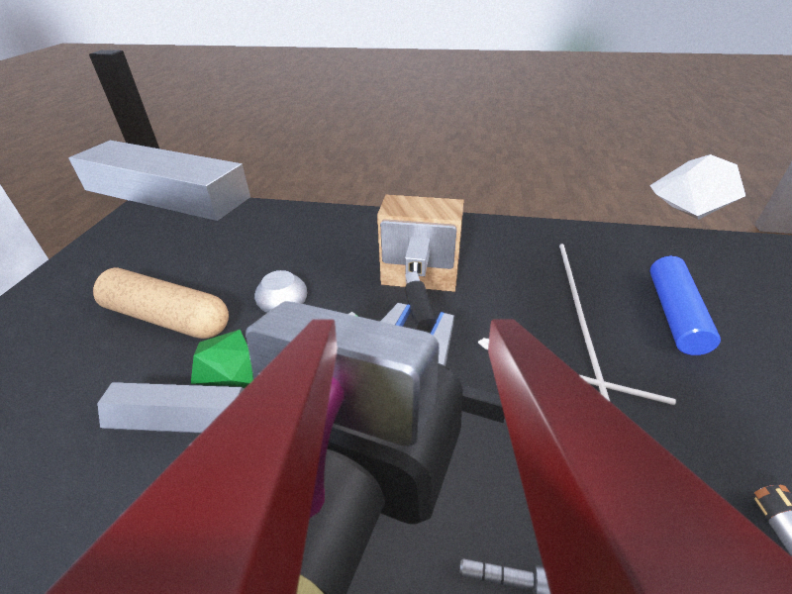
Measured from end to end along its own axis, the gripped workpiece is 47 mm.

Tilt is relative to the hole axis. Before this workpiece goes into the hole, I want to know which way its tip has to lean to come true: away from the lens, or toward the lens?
Toward the lens
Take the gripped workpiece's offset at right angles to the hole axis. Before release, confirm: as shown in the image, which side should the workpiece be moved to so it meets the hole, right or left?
Right
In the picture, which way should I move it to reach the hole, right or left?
right
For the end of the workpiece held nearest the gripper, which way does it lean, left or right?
right
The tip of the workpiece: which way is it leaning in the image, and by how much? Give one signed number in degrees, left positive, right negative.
18.3°
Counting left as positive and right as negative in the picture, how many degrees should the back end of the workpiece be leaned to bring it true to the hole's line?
18.3°
